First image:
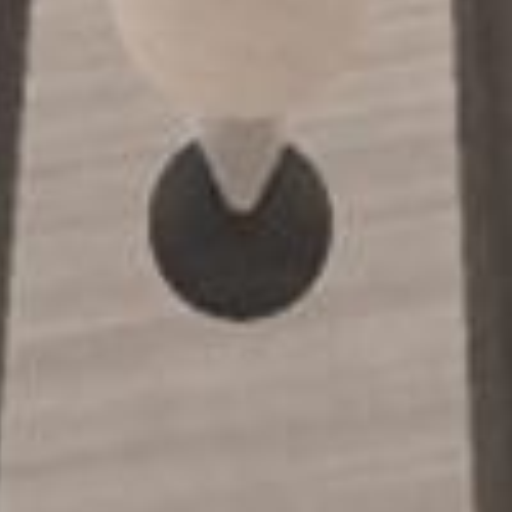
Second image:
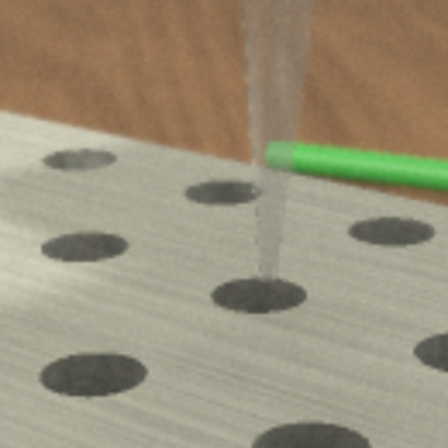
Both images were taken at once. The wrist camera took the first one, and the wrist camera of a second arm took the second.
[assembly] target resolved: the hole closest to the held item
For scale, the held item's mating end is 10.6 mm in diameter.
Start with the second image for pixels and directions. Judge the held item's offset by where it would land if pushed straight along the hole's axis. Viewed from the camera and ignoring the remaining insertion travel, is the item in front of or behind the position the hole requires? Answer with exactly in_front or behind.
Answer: behind

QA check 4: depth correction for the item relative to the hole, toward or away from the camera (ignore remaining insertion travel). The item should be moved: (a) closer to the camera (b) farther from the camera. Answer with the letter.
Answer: a

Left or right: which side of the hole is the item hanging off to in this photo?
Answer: right

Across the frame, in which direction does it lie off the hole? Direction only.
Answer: right

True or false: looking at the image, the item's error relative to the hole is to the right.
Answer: True

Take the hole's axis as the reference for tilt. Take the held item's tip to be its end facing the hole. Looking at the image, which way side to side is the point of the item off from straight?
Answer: Left

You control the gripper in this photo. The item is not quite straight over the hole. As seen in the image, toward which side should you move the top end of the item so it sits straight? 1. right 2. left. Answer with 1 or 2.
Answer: 2

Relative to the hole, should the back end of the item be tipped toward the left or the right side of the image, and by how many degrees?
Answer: Toward the left side, 2 degrees

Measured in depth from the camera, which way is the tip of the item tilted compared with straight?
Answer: Toward the camera
